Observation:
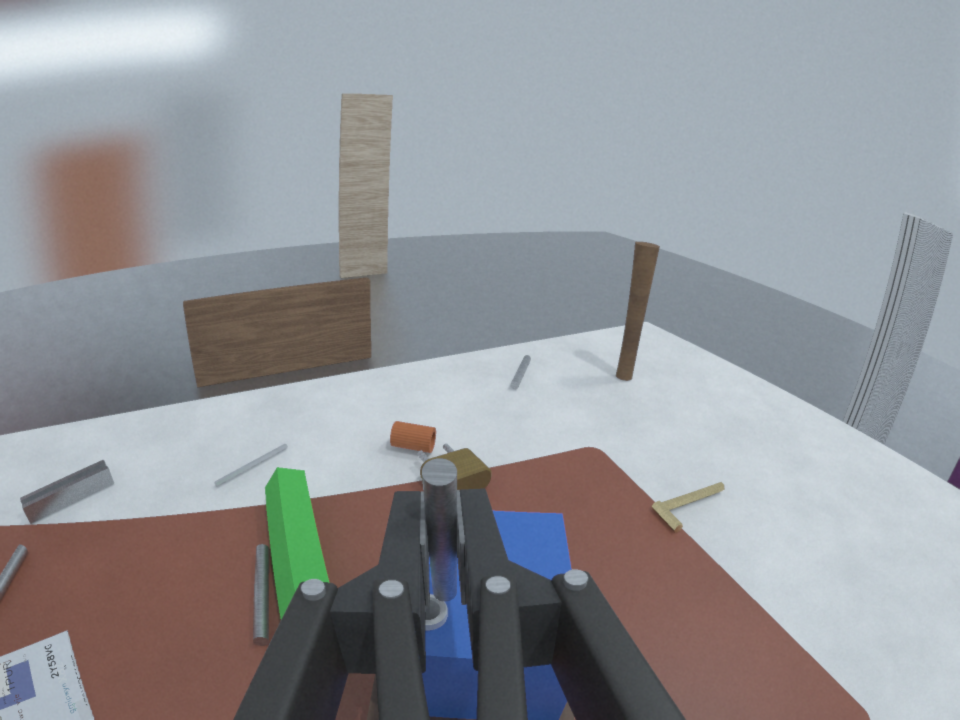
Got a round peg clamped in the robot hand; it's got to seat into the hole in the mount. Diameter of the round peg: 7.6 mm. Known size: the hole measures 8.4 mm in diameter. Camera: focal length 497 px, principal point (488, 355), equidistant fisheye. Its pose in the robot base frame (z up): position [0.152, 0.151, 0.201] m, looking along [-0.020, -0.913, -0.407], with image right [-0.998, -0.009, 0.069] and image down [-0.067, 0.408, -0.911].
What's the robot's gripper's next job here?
Tilt the round peg's back end 2 degrees to the right and 13 degrees further from the camera, pivoting on its lower end. Shift the round peg 5.5 mm to the left and 3.1 mm nearer to the camera. Then guide it straight in.
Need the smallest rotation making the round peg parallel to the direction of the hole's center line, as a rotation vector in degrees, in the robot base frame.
[13, -1, 0]
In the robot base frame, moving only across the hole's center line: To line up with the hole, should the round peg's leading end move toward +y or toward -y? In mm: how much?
+y, 3.6 mm
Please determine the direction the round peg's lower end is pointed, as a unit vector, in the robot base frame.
[-0.02, -0.23, -0.97]
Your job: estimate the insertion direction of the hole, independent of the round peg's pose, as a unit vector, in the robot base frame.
[0.00, 0.00, -1.00]
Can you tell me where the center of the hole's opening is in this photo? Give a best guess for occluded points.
(427, 608)
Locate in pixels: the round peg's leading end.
(444, 590)
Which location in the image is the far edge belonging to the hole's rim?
(427, 598)
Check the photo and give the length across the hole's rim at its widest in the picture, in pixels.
27 px
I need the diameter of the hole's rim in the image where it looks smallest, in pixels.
20 px
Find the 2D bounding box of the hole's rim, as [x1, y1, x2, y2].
[413, 598, 440, 618]
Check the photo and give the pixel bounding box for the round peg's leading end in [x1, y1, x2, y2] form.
[432, 580, 457, 601]
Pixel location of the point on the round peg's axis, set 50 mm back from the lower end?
(440, 499)
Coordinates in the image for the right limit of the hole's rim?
(440, 608)
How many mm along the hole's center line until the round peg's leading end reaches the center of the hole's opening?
5.4 mm
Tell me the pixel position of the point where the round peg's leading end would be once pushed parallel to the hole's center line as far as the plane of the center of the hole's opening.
(444, 601)
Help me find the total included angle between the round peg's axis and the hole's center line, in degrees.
13 degrees
